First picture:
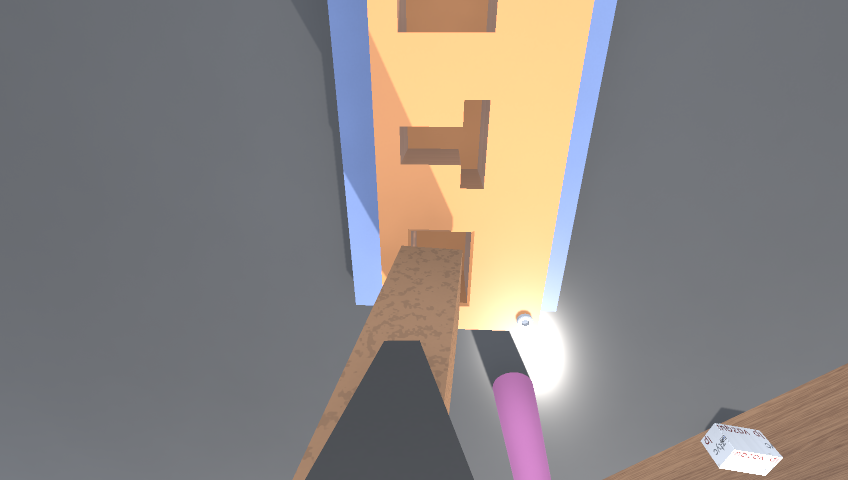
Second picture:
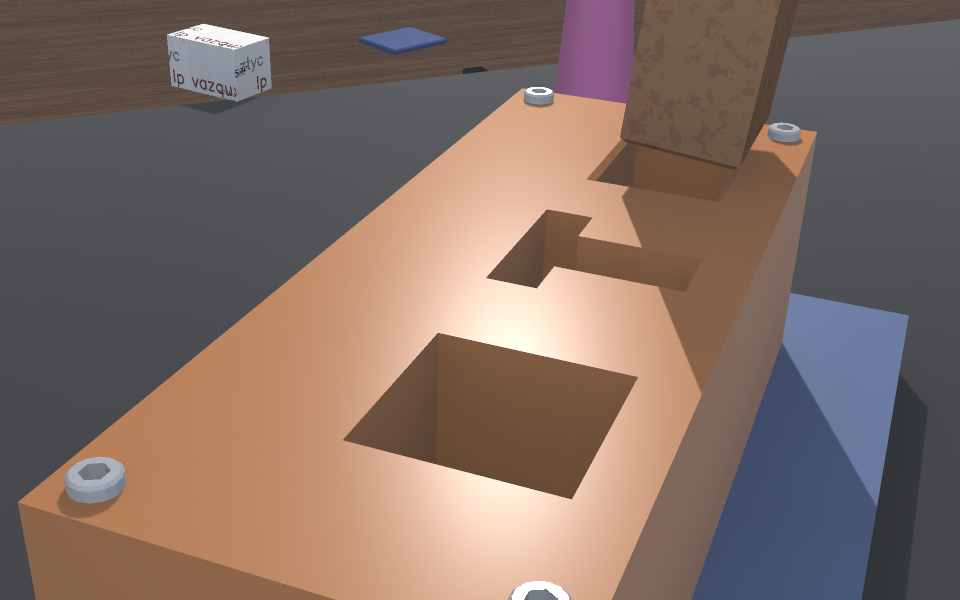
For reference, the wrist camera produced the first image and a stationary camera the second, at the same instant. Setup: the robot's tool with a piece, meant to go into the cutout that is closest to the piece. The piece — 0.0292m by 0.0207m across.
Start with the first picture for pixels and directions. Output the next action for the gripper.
Tilt the piece's rear end 6 degrees to the right, pivoting on its tip. Shift the piece 2.8 mm to the right and 2.8 mm toward the viewer. Then push it straight in.

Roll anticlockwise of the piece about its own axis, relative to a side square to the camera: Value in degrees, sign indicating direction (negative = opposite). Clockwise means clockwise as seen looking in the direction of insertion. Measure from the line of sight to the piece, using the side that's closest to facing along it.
11
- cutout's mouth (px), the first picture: [440, 269]
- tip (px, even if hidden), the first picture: [431, 283]
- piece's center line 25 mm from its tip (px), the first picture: [420, 328]
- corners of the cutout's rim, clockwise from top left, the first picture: [410, 231], [471, 233], [466, 304], [411, 302]
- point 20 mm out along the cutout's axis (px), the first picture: [439, 301]
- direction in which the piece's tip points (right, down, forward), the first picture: [0.15, -0.43, 0.89]
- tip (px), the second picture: [696, 131]
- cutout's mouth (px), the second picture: [674, 159]
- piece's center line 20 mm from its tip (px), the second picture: [721, 21]
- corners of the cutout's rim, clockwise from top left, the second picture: [638, 125], [748, 142], [715, 199], [593, 178]
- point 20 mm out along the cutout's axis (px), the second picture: [686, 49]
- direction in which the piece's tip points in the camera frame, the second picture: [-0.12, 0.86, 0.49]
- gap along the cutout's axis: 5.0 mm
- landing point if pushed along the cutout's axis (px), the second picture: [693, 157]
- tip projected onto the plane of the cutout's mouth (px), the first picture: [432, 275]
